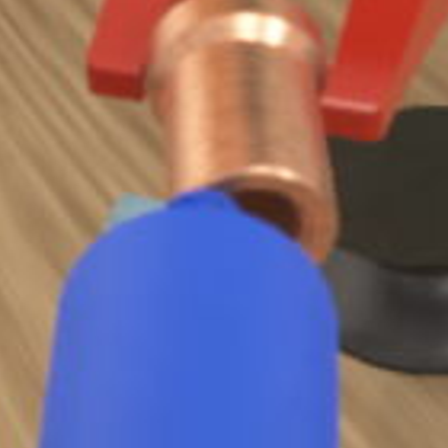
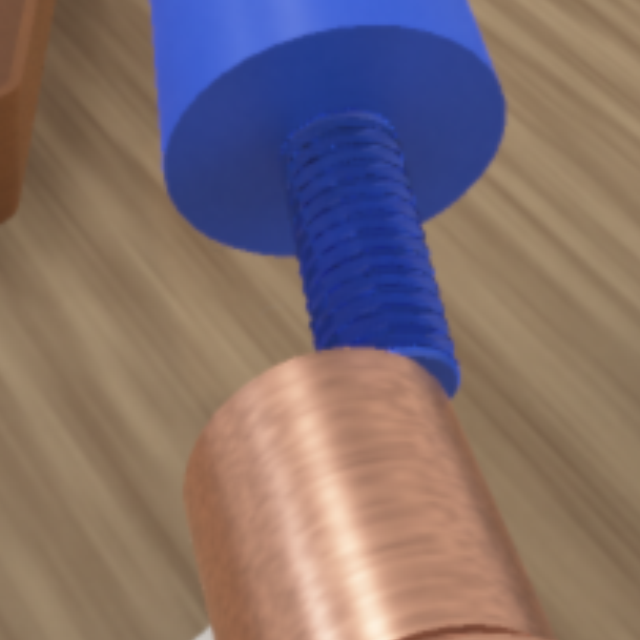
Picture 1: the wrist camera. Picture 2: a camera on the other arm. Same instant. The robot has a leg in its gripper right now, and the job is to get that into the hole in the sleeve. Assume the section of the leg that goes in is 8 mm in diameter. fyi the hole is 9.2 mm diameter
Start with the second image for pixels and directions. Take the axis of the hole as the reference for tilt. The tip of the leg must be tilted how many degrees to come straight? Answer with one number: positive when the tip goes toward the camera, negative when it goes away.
+15°
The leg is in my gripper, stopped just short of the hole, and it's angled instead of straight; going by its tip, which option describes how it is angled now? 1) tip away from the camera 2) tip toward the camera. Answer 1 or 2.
1
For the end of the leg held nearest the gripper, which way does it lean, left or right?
right
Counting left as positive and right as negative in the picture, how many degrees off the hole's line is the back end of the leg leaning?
-8°
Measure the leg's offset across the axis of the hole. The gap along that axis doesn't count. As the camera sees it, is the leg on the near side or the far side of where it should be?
the near side
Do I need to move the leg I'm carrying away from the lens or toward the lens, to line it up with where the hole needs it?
I need to move it away from the lens.
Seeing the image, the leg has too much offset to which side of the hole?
The right
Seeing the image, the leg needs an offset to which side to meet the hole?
The left
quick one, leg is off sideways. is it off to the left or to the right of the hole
to the right
